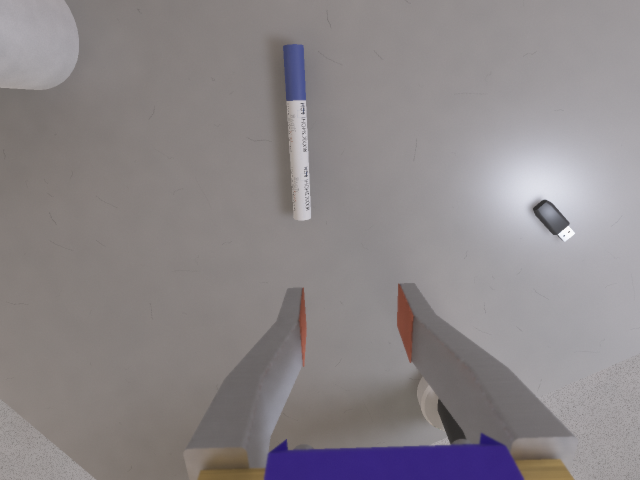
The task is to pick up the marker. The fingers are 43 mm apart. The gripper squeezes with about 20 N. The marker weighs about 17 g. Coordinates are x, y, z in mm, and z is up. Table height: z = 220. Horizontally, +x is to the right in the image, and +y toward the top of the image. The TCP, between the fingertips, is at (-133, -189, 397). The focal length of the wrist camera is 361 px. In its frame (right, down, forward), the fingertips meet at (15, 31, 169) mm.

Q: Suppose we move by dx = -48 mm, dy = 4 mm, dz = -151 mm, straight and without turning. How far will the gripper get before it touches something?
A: All the way

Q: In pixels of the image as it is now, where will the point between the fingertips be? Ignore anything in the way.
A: (282, 211)

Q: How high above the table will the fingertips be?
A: 27 mm

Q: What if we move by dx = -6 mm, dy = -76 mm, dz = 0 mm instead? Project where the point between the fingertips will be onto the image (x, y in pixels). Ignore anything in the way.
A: (335, 429)

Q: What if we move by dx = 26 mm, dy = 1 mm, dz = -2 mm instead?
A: (405, 303)
